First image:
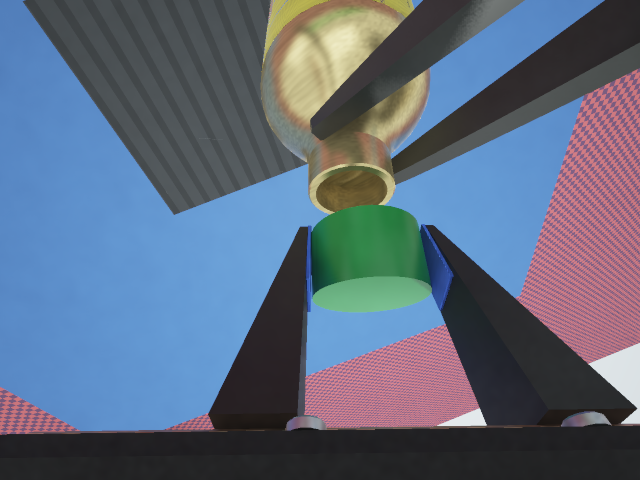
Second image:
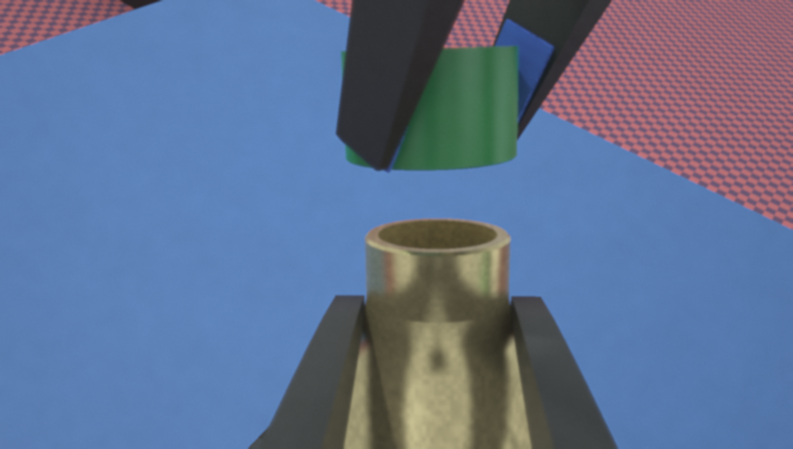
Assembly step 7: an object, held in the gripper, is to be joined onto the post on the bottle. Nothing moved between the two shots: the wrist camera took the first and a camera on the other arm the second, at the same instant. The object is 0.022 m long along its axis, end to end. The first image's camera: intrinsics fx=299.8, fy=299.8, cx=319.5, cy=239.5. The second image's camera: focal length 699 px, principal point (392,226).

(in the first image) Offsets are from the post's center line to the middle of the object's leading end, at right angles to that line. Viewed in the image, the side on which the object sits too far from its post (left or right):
Right
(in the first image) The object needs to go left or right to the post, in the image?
Left
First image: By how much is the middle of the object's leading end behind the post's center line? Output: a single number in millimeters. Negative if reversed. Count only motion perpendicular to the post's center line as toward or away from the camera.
-0.3
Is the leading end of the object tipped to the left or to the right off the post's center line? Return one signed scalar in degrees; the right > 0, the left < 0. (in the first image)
-1.0
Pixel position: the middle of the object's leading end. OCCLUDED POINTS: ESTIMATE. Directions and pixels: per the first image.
(363,234)
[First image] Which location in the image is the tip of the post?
(351,194)
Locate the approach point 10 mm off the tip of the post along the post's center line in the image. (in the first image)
(353,217)
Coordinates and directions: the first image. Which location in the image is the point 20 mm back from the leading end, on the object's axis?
(370,291)
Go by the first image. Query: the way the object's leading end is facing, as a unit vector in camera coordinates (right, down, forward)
[-0.03, -0.88, 0.47]
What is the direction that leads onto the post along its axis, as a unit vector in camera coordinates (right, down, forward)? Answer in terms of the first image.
[-0.01, -0.88, 0.47]
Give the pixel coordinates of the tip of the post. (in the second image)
(437,233)
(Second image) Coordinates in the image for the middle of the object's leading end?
(430,156)
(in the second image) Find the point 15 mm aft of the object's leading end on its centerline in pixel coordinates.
(429,83)
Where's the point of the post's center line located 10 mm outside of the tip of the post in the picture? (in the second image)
(437,188)
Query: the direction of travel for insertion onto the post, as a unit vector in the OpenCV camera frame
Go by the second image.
[0.01, 0.97, 0.23]
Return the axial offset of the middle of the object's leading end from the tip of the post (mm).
17.2 mm
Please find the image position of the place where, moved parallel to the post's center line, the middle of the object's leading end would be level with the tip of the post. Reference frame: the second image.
(430,236)
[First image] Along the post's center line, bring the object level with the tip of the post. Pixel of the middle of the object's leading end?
(359,192)
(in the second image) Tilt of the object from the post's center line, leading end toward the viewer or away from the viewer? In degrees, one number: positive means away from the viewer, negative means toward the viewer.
0.7
